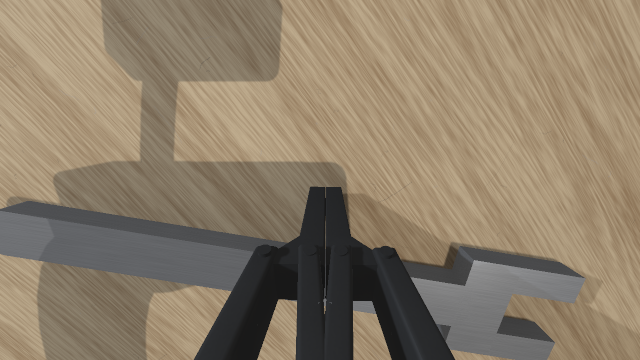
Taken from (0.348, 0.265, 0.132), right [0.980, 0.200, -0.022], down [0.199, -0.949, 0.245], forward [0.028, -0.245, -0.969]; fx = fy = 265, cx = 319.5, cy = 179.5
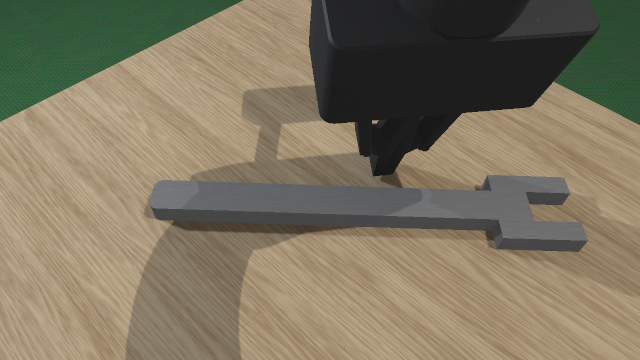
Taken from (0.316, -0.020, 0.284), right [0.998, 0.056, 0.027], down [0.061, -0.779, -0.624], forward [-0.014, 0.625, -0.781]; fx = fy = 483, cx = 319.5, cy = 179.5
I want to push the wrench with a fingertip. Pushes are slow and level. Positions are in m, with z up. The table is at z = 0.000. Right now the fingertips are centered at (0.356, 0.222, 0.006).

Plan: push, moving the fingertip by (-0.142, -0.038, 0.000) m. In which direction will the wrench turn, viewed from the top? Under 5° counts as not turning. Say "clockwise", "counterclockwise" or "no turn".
no turn
